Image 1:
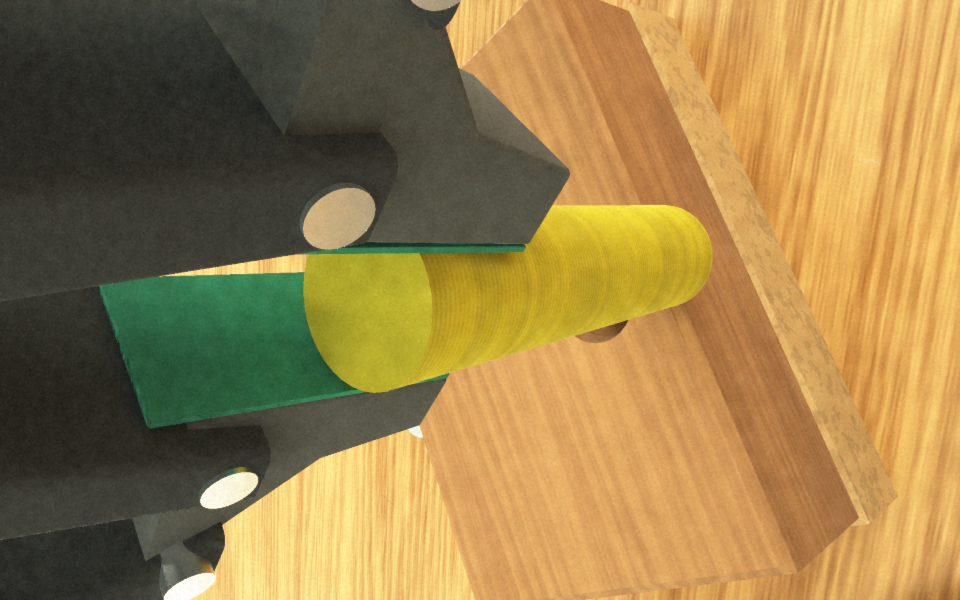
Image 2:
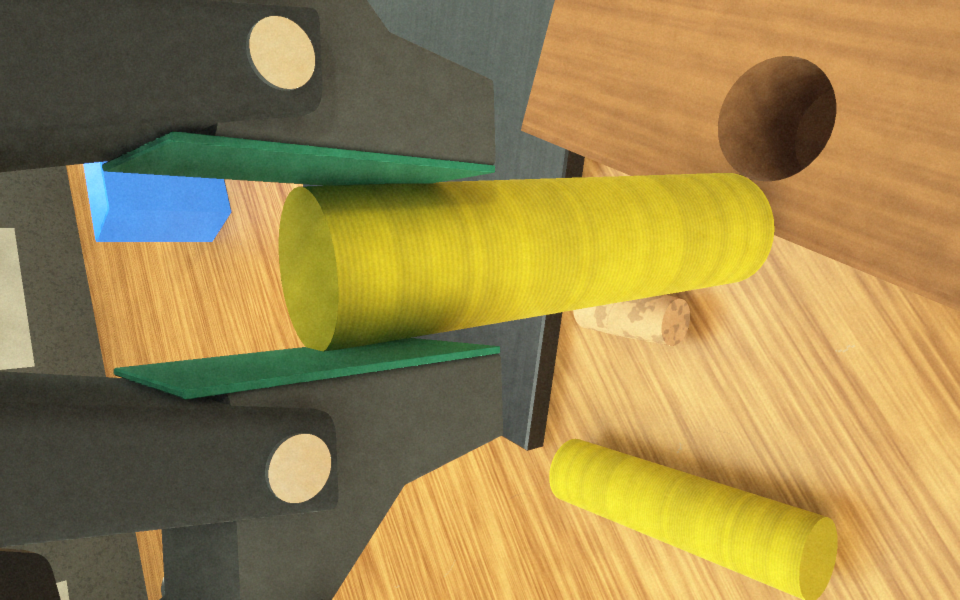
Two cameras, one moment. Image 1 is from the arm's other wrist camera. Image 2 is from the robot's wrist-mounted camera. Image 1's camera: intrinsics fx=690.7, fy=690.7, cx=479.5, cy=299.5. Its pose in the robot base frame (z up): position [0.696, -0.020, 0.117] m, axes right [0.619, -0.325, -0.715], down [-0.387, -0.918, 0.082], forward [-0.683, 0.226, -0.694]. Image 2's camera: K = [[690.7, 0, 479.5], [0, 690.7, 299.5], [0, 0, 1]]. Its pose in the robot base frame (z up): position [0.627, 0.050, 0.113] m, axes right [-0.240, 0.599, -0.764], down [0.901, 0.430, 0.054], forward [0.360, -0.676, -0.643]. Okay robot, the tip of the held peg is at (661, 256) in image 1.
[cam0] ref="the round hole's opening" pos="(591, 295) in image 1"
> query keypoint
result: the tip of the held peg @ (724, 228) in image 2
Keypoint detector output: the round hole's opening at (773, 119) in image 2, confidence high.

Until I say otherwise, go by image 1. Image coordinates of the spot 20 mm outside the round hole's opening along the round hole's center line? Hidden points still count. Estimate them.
(509, 305)
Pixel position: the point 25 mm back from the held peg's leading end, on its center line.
(578, 268)
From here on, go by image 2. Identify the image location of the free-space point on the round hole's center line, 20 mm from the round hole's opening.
(686, 99)
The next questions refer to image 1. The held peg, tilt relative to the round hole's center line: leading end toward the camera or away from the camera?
Away
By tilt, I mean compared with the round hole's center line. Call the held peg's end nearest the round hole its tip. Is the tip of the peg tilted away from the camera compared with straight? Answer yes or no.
yes
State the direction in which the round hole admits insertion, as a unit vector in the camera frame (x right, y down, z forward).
[0.71, -0.08, 0.69]
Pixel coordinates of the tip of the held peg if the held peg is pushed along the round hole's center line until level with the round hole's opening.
(666, 256)
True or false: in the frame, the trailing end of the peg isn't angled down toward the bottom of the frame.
False
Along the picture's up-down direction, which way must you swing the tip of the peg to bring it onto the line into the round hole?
Downward
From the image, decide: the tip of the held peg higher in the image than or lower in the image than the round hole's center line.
Higher
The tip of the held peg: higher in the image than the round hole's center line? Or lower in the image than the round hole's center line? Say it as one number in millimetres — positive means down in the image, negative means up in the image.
-5.0
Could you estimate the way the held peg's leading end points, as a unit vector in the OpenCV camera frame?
[0.61, -0.11, 0.78]
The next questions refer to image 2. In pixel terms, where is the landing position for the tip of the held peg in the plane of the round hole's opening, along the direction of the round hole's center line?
(729, 228)
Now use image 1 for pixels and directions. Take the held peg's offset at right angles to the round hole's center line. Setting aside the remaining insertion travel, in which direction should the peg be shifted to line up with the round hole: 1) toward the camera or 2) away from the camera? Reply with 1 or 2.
2
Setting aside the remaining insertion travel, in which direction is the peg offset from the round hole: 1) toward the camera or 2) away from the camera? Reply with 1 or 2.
1
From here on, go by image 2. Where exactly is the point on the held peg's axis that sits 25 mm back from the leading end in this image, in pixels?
(591, 242)
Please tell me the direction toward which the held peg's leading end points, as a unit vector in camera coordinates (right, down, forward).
[0.83, -0.12, 0.54]
